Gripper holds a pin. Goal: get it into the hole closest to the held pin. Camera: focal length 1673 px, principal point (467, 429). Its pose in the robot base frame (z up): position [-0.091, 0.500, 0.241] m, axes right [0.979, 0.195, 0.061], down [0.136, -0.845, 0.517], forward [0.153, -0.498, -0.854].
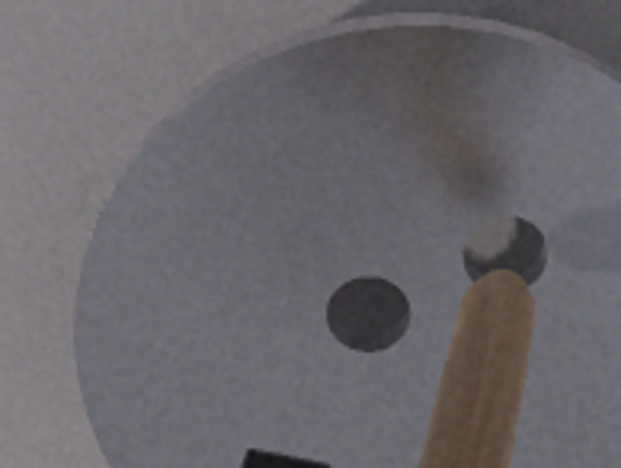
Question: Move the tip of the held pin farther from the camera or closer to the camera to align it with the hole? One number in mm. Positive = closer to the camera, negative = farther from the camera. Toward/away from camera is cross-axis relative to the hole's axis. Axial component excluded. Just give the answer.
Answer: -3.0
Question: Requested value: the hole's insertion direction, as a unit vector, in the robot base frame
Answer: [0.00, 0.00, -1.00]
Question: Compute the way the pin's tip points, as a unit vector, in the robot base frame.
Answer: [0.17, 0.01, -0.99]
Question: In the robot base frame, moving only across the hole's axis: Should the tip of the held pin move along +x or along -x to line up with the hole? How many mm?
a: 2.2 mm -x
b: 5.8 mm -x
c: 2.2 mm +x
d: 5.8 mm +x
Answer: c
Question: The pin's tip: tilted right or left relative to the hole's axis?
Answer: right
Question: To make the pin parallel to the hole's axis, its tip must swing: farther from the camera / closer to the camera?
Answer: closer
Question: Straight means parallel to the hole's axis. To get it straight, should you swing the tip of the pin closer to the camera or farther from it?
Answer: closer
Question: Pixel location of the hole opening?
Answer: (505, 255)
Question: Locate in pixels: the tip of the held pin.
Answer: (502, 291)
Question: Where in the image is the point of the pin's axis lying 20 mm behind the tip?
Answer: (487, 363)
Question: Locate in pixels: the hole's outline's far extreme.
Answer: (512, 293)
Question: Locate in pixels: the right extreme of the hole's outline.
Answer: (547, 247)
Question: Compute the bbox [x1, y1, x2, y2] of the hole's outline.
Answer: [462, 215, 548, 293]
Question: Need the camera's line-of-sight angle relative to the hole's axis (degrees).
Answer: 26
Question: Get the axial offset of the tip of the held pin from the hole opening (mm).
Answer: 16.4
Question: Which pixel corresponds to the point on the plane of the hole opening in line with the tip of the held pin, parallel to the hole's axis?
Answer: (493, 237)
